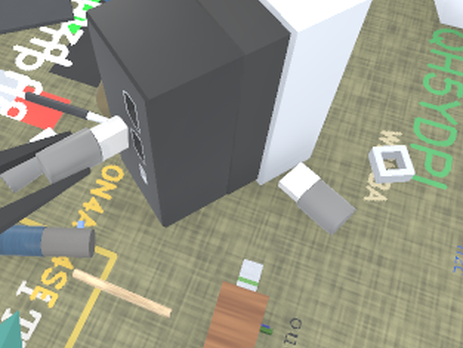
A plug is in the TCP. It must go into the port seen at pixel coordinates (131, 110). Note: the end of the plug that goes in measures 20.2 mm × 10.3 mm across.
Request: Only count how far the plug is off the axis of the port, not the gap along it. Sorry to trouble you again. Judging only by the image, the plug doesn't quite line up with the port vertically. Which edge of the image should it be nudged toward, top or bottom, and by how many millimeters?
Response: Top, 6.5 mm
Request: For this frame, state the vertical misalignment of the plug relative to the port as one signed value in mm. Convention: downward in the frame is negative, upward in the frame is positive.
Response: -6.5 mm
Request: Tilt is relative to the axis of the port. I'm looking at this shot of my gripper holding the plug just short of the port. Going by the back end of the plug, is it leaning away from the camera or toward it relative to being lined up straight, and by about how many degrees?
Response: Toward the camera, 4°
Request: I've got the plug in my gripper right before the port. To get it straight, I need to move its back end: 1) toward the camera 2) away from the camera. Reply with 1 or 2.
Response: 2
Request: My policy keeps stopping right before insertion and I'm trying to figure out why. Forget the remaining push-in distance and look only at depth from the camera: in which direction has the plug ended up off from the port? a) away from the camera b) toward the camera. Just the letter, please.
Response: a
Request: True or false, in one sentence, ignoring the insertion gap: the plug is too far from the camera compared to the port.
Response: True, it is too far from the camera.
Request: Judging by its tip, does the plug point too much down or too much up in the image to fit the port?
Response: up
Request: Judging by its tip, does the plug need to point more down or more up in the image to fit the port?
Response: down
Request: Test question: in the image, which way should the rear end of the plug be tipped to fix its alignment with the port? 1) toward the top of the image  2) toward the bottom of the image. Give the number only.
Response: 1
